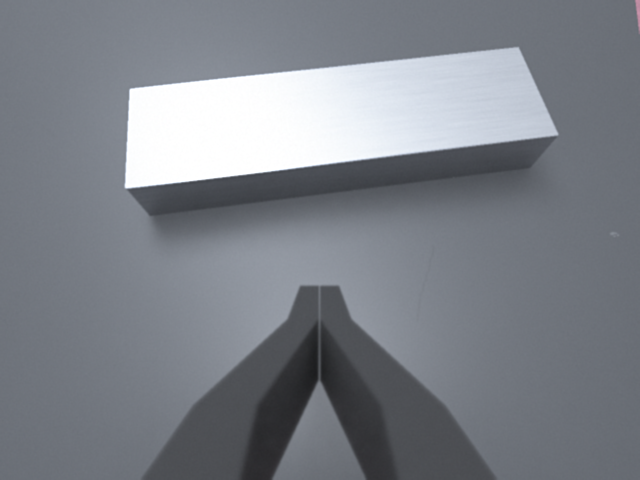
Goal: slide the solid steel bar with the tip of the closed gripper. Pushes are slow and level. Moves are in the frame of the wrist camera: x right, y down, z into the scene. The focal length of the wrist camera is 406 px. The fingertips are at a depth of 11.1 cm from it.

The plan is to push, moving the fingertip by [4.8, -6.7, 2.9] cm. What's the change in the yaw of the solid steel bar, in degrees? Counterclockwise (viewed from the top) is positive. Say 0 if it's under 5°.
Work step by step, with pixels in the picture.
The push goes from [319, 313] to [458, 102].
In the picture, it goes mostly up.
The center of mass is at [337, 130].
The push's line passes right of the center of mass.
Pushing up, right of the center of mass, turns it counterclockwise.
Answer: 23

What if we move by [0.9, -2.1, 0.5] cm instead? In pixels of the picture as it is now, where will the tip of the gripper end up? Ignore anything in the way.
[349, 236]
